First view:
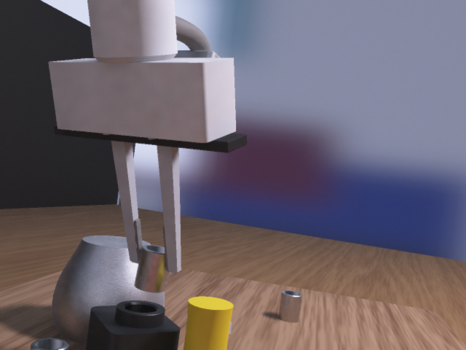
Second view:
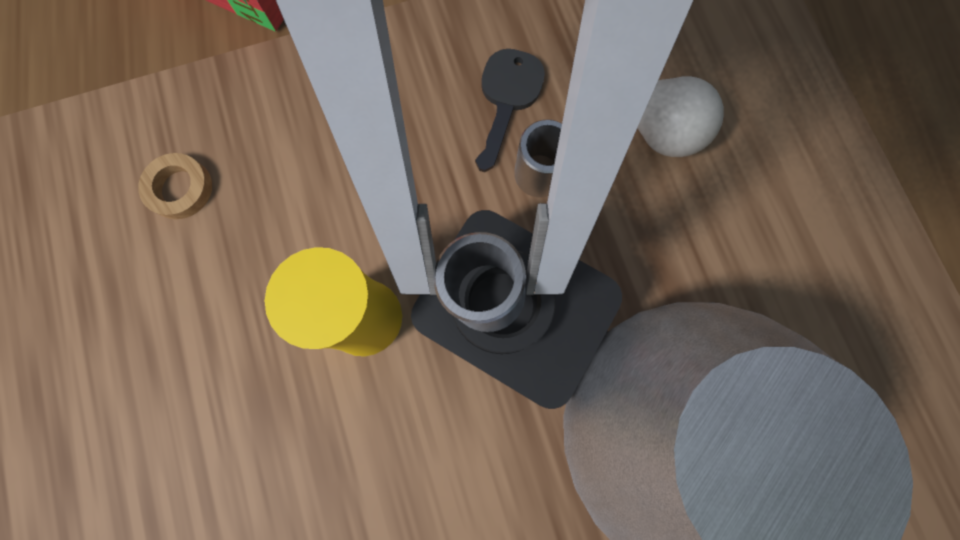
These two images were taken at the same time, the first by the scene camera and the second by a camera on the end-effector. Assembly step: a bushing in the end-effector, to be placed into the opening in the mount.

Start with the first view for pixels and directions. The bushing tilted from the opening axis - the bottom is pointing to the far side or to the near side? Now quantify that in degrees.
3° to the far side
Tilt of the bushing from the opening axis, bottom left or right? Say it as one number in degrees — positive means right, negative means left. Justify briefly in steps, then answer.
Bottom at (149, 287)
20 mm back along its center line: (155, 257)
If it were straight, that would be at (153, 256)
The difference has a component of 2.2 px right
At about 1.55 px/mm, that's 2.2 / 1.55 = 1.4 mm
Its rear end leans asin(1.4 / 20) = 4° that way, so its bottom points left
Answer: -4
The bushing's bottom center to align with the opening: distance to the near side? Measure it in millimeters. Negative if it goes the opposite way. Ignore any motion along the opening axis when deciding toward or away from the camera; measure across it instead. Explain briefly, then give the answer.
Bottom at (149, 287), opening at (141, 307)
Gap along the axis ≈ 14.3 mm
Pushed straight in, it lands at (147, 308)
Its miss has a component of 1.2 px to the near side
Scale that way ≈ 0.45 px/mm
Offset = 1.2 / 0.45 = 2.7 mm
Answer: -2.7
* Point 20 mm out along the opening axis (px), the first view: (144, 277)
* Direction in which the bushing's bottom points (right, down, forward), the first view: [-0.20, 0.98, 0.05]
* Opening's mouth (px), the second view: (502, 299)
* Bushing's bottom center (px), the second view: (487, 293)
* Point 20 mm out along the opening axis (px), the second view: (506, 289)
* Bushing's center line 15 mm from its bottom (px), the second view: (483, 284)
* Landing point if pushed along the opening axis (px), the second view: (486, 300)
